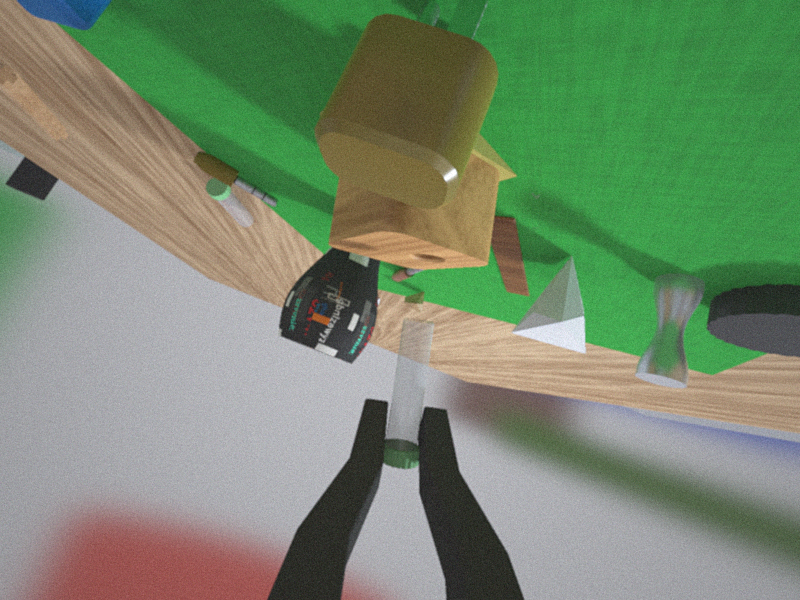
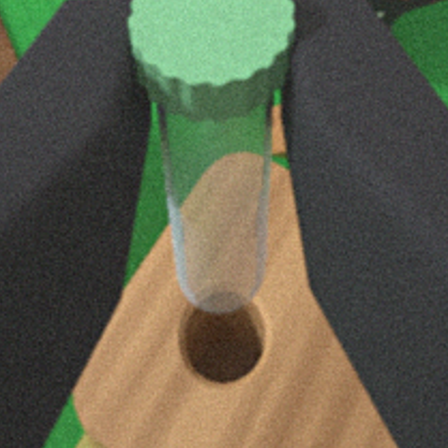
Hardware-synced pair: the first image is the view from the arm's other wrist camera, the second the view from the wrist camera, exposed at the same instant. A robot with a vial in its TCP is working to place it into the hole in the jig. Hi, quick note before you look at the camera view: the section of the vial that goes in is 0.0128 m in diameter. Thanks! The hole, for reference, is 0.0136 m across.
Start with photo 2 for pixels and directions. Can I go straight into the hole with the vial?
Yes. It's lined up and straight, so push it straight in.
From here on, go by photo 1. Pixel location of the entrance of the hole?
(427, 258)
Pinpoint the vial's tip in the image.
(418, 319)
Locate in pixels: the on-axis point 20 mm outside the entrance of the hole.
(420, 305)
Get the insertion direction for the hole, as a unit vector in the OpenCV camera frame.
[0.15, -0.99, 0.07]
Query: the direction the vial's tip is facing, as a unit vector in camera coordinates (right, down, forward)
[0.14, -0.99, 0.07]
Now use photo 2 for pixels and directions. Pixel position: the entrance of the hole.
(225, 333)
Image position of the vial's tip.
(221, 266)
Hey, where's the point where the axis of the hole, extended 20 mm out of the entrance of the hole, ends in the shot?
(223, 283)
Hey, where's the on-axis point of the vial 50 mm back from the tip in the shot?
(213, 58)
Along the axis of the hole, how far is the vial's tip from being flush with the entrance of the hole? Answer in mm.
26.0 mm
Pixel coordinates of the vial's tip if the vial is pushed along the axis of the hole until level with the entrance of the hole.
(223, 334)
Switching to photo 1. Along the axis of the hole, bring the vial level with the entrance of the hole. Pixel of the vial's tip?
(427, 258)
